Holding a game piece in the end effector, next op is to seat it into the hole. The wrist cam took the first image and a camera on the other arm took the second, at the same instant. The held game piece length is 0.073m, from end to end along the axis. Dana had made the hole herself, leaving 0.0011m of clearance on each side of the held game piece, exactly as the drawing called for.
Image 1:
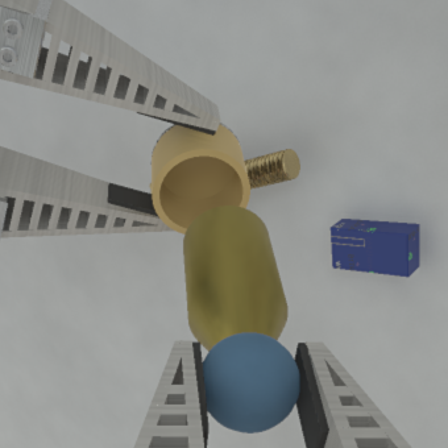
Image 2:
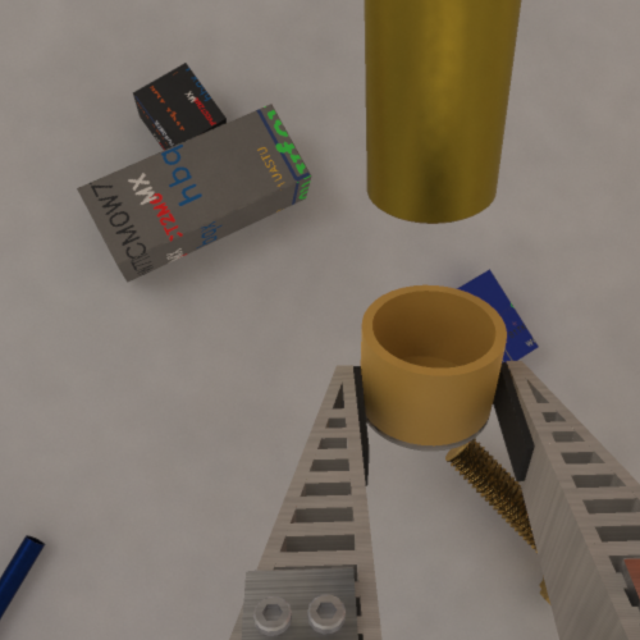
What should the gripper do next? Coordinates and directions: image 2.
Swing the game piece's tail end 2° to the right and 2° away from the viewer, pivoting on its leading end. Move the game piece 3.8 mm to the right and 3.7 mm toward the viewer. Then push it straight in.
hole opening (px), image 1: (201, 194)
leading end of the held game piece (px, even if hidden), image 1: (225, 243)
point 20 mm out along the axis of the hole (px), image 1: (205, 227)
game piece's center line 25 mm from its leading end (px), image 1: (233, 291)
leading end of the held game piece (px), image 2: (431, 190)
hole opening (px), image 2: (433, 326)
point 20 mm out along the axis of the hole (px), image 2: (443, 251)
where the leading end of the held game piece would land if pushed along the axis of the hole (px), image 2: (418, 315)
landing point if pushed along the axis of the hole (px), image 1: (216, 190)
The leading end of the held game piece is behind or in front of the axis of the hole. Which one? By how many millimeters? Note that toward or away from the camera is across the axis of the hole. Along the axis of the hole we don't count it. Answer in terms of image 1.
0.5 mm in front
